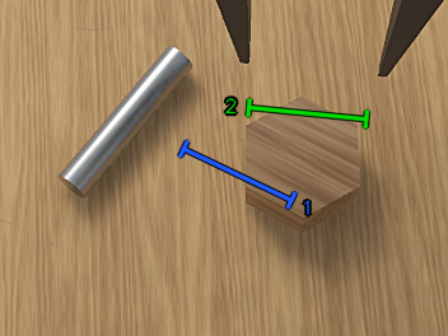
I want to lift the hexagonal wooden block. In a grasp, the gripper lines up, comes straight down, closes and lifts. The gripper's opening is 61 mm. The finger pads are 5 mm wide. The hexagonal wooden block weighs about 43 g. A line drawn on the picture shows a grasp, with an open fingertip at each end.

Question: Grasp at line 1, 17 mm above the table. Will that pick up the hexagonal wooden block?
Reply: No.
